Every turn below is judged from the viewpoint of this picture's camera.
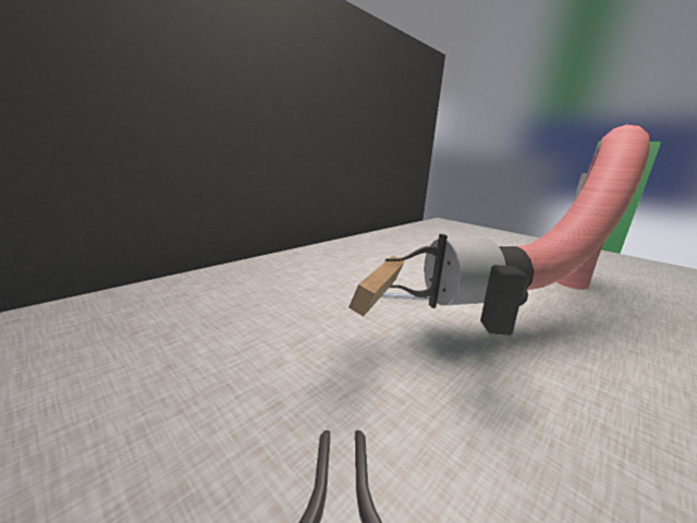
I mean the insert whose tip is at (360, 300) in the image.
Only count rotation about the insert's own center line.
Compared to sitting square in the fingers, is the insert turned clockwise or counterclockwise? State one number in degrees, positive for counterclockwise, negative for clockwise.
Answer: -18
